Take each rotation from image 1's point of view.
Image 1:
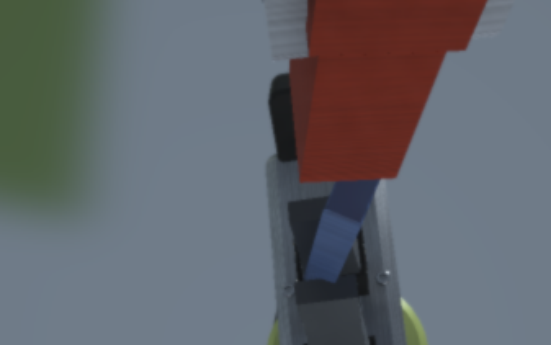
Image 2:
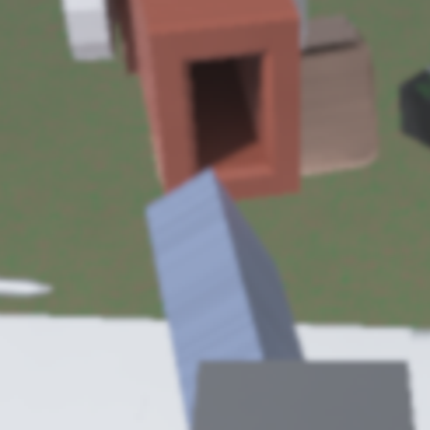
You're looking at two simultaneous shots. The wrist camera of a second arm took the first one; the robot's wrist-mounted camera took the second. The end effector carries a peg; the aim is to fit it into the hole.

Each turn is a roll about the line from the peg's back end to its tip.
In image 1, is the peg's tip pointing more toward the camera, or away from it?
Toward
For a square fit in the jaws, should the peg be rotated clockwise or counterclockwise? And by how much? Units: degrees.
27° counterclockwise
